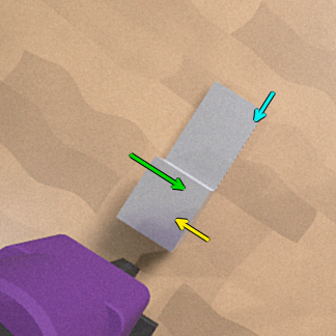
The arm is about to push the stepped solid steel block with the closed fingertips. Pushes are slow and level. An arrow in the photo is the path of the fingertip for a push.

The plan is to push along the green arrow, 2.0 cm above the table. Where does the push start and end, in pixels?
From [131, 155] to [182, 187]

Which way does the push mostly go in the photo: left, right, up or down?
right

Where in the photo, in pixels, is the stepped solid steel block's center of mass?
[180, 186]

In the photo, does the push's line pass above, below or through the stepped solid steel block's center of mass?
Through it

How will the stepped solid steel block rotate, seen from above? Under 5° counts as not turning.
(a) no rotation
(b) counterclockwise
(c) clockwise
a
